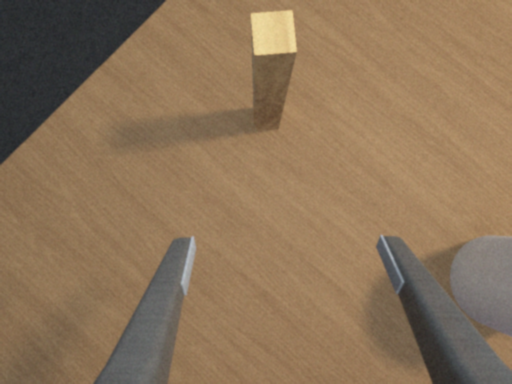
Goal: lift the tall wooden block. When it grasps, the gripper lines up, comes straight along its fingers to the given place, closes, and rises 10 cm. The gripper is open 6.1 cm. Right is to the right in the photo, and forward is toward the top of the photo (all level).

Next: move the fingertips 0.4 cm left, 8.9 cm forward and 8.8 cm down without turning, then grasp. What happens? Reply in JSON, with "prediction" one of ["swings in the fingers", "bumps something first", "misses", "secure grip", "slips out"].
{"prediction": "misses"}

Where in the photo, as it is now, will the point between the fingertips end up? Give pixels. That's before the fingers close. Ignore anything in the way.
[265, 99]

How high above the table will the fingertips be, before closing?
8.3 cm

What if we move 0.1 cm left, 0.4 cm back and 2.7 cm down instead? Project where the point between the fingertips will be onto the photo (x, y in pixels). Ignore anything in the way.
[276, 248]

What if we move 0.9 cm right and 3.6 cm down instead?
[297, 236]

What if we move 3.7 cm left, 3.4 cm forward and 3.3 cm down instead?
[198, 162]

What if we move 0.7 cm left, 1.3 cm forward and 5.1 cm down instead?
[262, 210]

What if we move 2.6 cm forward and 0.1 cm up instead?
[285, 165]

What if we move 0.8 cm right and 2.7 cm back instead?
[313, 326]

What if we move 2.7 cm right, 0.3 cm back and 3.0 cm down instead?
[340, 244]

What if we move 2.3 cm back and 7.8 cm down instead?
[273, 271]
